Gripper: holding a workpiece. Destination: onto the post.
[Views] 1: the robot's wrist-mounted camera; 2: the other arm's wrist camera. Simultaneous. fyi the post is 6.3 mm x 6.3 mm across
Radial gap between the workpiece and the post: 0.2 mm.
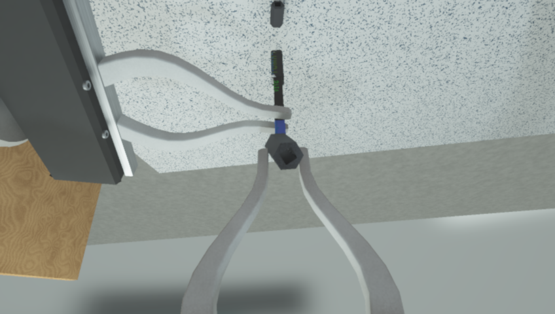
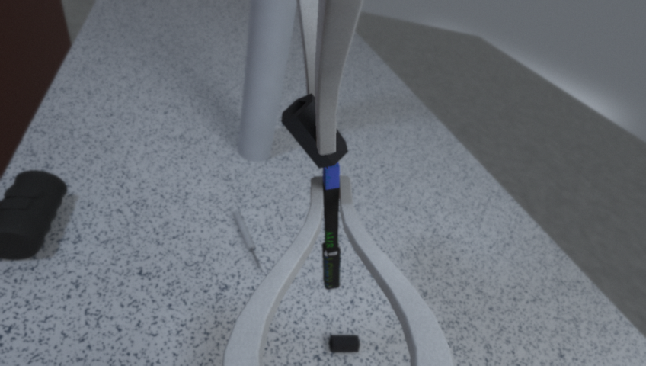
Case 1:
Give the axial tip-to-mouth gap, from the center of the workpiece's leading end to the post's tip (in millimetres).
5
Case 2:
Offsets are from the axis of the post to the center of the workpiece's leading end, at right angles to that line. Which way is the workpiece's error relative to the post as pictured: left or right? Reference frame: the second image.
Right
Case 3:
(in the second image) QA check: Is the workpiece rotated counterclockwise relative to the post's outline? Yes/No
Yes
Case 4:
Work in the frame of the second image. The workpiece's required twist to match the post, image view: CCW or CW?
CW
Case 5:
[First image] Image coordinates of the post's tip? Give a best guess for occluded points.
(280, 138)
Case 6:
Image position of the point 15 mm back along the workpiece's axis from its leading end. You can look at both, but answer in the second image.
(311, 127)
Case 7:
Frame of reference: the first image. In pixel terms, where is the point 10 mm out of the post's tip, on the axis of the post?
(281, 150)
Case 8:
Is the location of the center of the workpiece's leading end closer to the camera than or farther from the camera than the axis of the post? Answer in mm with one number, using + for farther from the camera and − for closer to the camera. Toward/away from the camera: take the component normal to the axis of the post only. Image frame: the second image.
-2
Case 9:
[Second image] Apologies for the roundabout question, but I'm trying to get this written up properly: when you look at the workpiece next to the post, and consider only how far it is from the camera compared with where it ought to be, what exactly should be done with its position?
Move it farther from the camera
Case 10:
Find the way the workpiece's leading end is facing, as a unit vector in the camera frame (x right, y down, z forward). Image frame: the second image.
[0.55, 0.66, 0.52]
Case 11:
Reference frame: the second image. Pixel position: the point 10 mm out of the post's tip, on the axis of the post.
(330, 143)
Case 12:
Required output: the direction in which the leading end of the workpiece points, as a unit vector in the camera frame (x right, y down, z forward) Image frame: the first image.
[-0.21, -0.26, 0.94]
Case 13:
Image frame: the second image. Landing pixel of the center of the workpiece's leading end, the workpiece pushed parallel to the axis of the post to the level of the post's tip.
(332, 165)
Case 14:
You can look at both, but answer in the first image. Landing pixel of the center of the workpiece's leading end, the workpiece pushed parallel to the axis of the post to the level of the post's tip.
(277, 138)
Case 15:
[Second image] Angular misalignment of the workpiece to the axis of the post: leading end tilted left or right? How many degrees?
32.1° right
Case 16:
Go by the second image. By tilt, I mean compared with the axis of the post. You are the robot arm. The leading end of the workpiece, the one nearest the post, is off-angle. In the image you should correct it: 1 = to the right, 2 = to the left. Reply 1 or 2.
2
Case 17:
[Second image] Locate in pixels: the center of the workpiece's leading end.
(332, 155)
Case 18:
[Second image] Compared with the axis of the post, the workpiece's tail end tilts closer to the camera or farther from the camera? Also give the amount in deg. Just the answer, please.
6.5° farther
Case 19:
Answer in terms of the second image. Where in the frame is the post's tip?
(330, 162)
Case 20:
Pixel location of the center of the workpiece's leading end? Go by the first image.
(277, 145)
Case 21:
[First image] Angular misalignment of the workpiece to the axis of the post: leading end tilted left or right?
left
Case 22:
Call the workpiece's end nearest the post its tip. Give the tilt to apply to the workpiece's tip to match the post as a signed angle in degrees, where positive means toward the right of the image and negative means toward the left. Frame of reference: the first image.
+11.9°
